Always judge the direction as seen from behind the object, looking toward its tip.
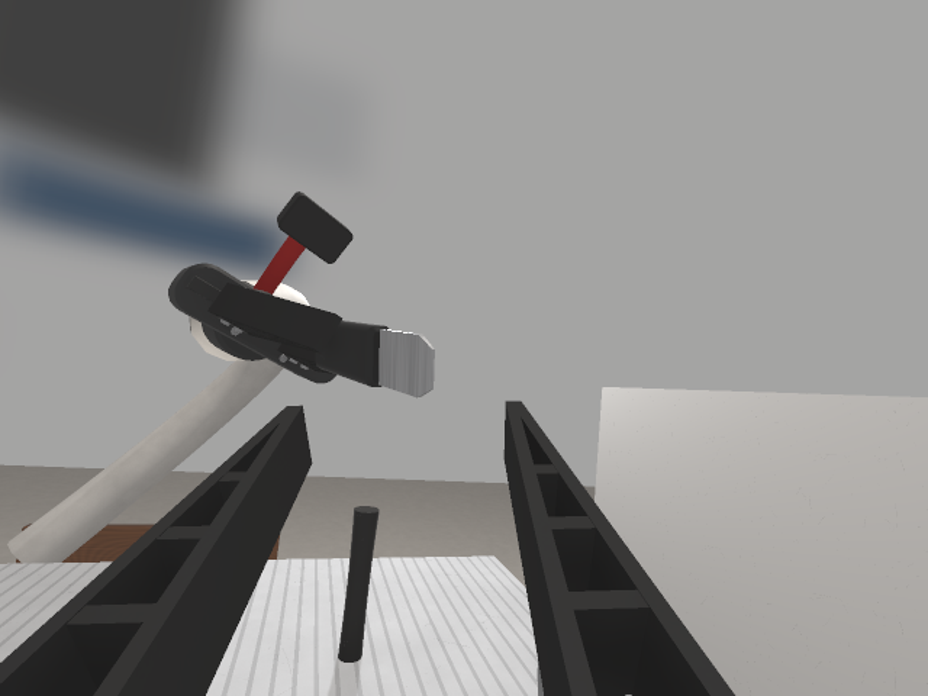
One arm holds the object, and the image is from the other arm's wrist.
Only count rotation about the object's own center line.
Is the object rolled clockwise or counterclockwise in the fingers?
Clockwise
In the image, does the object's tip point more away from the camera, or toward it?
Toward
